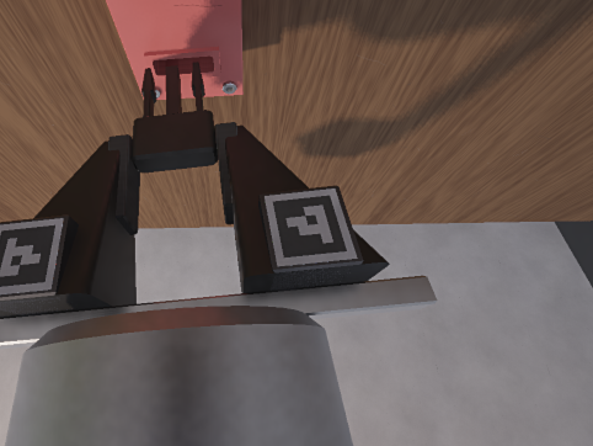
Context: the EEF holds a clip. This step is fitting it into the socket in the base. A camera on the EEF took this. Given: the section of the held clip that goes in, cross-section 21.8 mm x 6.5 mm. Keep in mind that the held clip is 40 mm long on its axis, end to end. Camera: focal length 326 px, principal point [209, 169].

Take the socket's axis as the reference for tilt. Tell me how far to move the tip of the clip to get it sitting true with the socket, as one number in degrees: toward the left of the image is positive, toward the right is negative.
-5.0°
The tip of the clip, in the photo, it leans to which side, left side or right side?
left
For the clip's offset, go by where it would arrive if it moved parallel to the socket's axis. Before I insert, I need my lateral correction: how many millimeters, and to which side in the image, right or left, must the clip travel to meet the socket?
3.6 mm, right
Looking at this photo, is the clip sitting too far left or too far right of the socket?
It's sitting too far left.
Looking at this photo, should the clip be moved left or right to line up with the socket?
It should be moved right.
